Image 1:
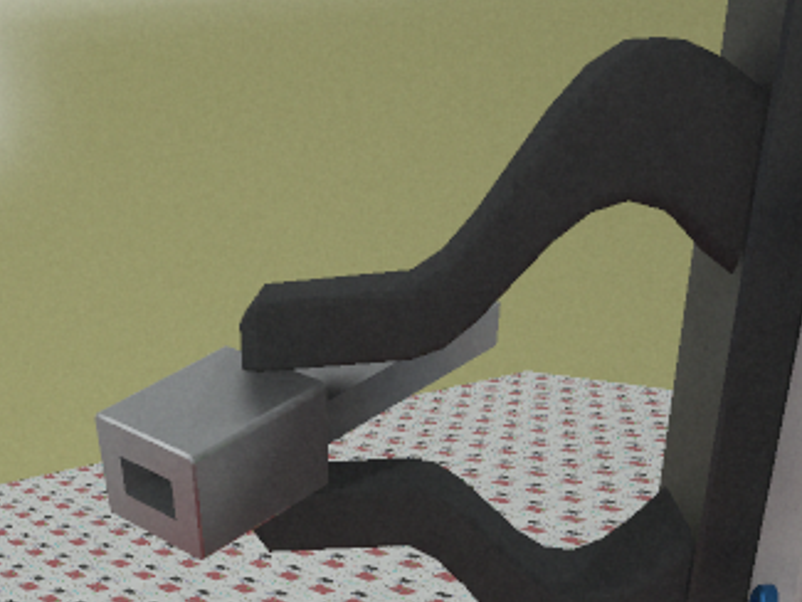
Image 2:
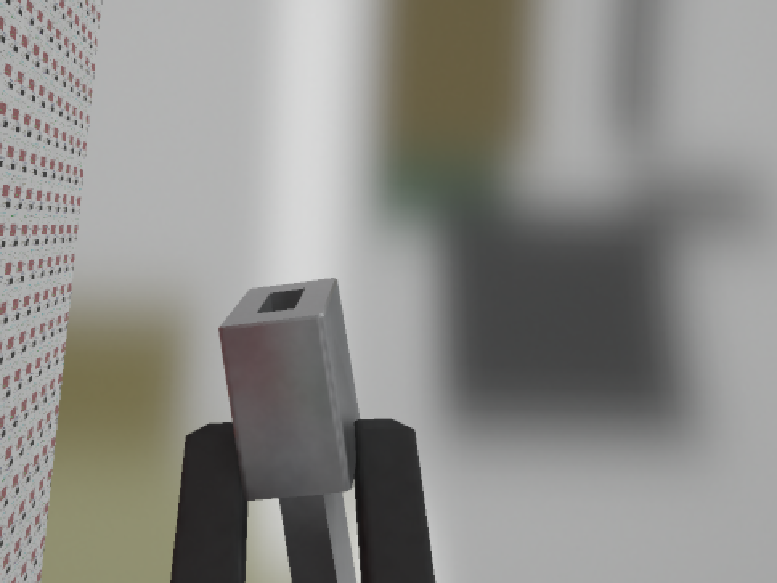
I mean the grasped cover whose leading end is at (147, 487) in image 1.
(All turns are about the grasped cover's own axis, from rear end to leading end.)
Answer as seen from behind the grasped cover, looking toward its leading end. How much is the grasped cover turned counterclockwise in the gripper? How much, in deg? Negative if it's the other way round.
9
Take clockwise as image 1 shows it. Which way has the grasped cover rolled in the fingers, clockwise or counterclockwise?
clockwise
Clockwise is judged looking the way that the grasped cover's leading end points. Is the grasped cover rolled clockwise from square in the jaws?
no
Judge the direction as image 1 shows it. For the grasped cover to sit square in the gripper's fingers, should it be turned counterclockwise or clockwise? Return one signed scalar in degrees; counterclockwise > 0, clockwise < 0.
9
